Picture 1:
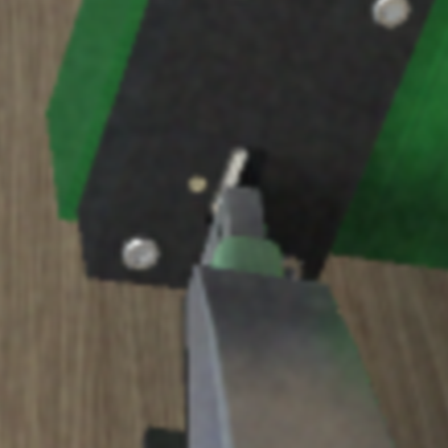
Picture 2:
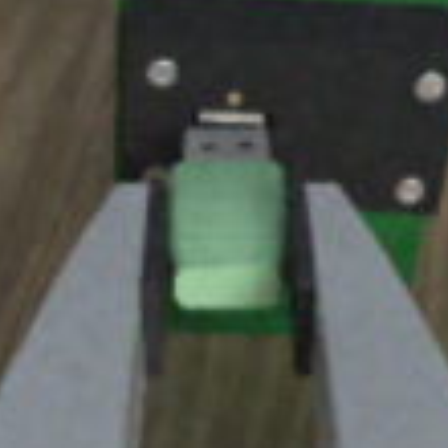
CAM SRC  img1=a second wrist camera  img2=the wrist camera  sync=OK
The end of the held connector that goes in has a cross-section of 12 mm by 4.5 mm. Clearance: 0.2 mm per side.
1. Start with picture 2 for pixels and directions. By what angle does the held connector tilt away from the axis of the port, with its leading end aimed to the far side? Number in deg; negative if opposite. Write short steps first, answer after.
Leading end at (226, 141)
30 mm back along its center line: (227, 251)
If it were straight, that would be at (229, 276)
The difference has a component of 23.9 px to the near side
At about 5.79 px/mm, that's 23.9 / 5.79 = 4.1 mm
Its tail end leans asin(4.1 / 30) = 8° that way, so its leading end points to the far side
Answer: 8
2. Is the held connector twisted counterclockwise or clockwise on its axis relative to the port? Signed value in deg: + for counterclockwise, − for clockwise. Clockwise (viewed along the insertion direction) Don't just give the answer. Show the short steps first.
Across its leading end, its midline runs from (185, 141) to (267, 141)
Matched to the port, that would run from (185, 139) to (266, 144)
So it's rolled about 4° counterclockwise
Answer: 4
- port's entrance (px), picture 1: (237, 188)
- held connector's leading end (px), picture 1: (230, 226)
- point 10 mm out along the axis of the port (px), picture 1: (253, 238)
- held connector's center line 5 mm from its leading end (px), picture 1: (232, 252)
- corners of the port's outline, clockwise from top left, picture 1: (234, 144), (271, 150), (240, 231), (203, 226)
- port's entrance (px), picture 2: (231, 126)
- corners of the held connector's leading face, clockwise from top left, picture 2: (185, 128), (267, 128), (266, 154), (186, 155)
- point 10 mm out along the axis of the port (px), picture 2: (232, 165)
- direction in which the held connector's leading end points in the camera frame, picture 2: [-0.02, -0.53, 0.84]
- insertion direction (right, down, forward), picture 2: [-0.02, -0.65, 0.76]
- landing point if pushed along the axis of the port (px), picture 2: (225, 115)
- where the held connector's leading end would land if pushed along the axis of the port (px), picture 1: (220, 192)
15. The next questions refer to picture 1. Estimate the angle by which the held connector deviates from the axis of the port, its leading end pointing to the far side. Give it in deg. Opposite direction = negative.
3
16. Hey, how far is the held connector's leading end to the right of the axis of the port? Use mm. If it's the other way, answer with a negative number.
-2.2
